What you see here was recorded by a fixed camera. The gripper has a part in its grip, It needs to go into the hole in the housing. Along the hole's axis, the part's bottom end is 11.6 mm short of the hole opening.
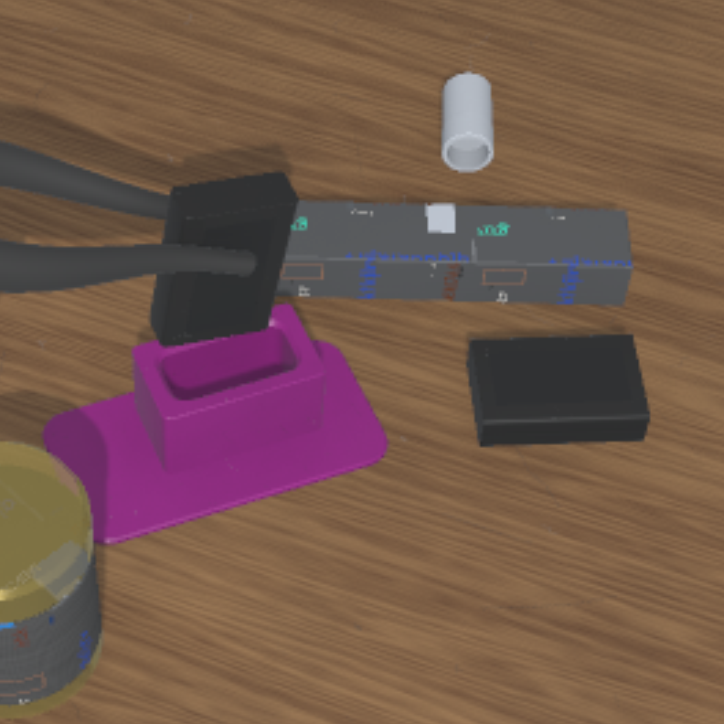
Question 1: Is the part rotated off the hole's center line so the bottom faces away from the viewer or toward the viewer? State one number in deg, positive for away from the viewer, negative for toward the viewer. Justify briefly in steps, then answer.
If it were straight, the part would be seen about 42° from end-on
It's seen about 45° from end-on
Its top leans 45 - 42 = 3° away from the viewer, so its bottom points toward the viewer
Answer: -3

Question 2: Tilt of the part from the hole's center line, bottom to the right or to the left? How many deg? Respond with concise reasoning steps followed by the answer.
Bottom at (208, 323)
50 mm back along its center line: (232, 207)
If it were straight, that would be at (207, 211)
The difference has a component of 24.8 px to the right
At about 3.35 px/mm, that's 24.8 / 3.35 = 7.4 mm
Its top leans asin(7.4 / 50) = 9° that way, so its bottom points to the left
Answer: Left, 9°

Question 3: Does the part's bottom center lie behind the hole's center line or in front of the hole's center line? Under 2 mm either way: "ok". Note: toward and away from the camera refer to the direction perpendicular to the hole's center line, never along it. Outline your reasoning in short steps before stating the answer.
Bottom at (208, 323), hole at (228, 359)
Gap along the axis ≈ 11.6 mm
Pushed straight in, it lands at (208, 347)
Its miss has a component of 12.4 px away from the viewer
Scale that way ≈ 2.36 px/mm
Offset = 12.4 / 2.36 = 5.3 mm
Answer: Behind
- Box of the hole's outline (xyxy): [155, 320, 302, 400]
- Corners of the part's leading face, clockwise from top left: (146, 317), (254, 298), (270, 329), (161, 349)
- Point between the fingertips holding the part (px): (240, 239)
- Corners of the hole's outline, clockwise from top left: (155, 355), (279, 320), (302, 363), (176, 400)
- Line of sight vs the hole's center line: 40°
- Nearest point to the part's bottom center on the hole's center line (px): (228, 335)
